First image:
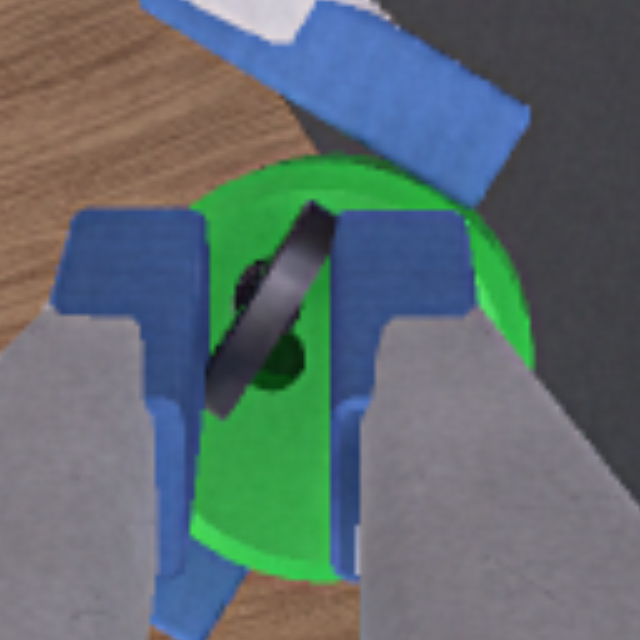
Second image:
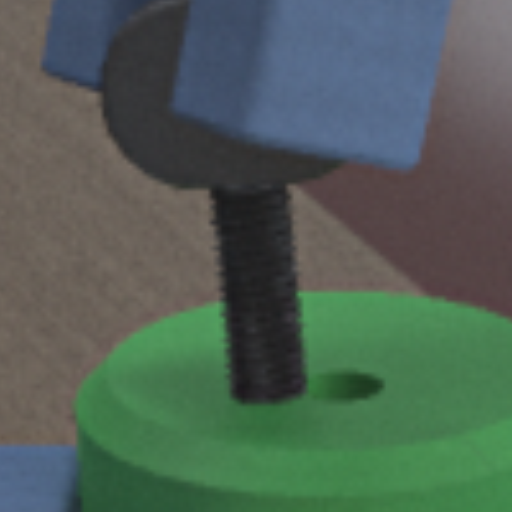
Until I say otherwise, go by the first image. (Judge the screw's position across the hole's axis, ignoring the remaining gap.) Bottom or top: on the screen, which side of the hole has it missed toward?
top

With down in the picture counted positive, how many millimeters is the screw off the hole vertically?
-5.2 mm

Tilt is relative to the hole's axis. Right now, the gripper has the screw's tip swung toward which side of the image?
Left

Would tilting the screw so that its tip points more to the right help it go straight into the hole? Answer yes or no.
yes

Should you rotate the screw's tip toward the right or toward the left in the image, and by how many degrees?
Toward the right, 5°
